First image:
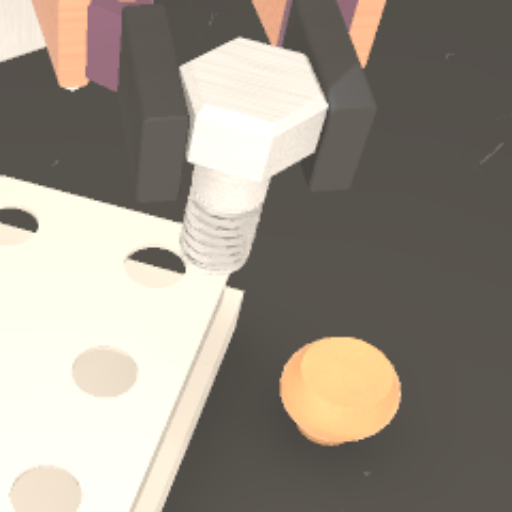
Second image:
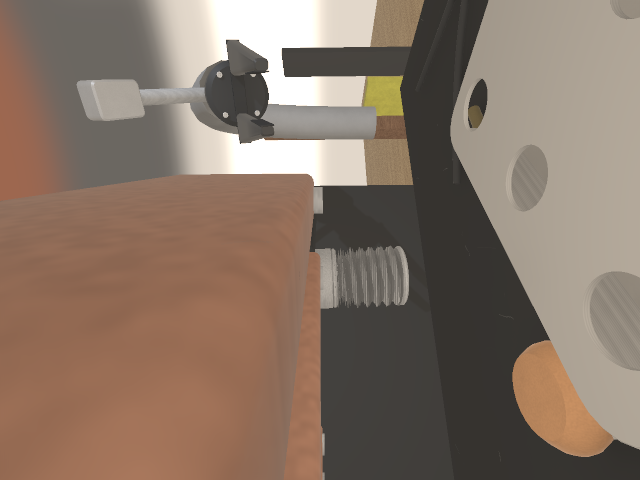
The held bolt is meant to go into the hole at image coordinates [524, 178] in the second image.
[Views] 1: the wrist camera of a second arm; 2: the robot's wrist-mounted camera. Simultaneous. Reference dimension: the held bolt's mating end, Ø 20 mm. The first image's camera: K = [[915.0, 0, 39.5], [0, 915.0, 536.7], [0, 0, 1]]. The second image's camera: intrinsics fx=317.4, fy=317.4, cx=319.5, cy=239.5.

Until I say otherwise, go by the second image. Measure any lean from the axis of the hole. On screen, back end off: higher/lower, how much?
Lower, 2°
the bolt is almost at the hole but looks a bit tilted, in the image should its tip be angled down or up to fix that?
its tip should be angled down.
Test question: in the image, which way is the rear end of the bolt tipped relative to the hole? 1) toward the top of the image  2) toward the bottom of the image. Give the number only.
2
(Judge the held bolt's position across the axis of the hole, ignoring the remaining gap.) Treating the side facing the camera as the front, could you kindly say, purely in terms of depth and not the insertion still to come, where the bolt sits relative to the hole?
Behind it
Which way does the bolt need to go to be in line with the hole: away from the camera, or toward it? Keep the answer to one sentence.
It needs to go toward the camera.
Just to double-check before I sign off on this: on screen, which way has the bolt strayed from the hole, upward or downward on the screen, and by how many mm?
Downward, 31 mm
